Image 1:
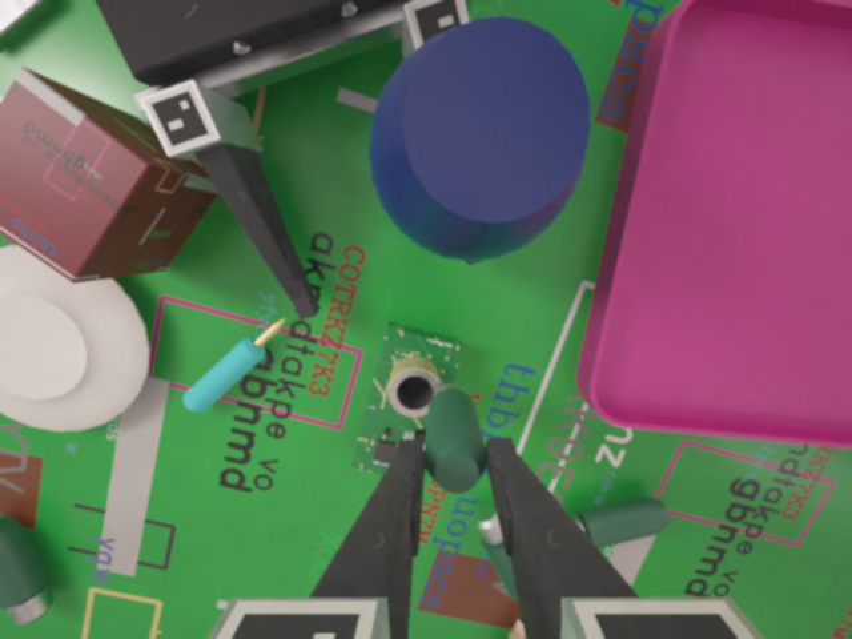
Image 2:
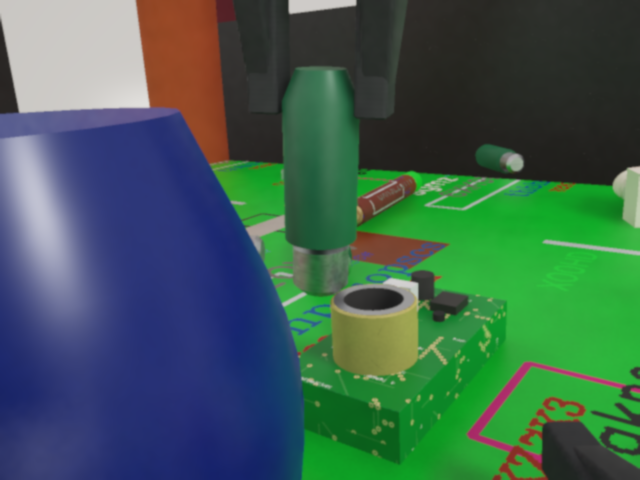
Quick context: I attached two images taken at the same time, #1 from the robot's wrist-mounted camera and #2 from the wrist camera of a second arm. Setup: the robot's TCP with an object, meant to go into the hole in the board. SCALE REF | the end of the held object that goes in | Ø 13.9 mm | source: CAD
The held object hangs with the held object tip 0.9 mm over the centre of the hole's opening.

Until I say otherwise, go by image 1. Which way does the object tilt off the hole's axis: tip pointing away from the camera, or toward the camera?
away

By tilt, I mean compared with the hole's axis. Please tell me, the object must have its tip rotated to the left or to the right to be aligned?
To the left.

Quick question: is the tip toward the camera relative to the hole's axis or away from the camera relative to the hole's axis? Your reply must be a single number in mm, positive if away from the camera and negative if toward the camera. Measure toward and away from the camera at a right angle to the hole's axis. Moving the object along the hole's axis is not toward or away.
+3.8

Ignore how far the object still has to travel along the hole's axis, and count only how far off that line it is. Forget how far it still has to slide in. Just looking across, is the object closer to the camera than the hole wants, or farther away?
farther away
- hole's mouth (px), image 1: (414, 393)
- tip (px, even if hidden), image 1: (450, 397)
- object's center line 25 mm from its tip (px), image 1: (452, 425)
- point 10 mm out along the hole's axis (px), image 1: (415, 403)
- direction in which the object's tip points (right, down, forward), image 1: [0.04, -0.16, 0.99]
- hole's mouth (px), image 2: (373, 298)
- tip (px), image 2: (320, 288)
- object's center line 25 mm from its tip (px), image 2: (320, 193)
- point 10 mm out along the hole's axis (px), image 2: (372, 259)
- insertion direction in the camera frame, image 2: [0.06, 0.96, 0.28]
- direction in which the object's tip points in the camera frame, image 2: [0.00, 0.94, 0.35]
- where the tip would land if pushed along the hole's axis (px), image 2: (320, 291)
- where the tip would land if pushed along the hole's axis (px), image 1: (450, 397)

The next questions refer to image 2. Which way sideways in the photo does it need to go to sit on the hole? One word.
right
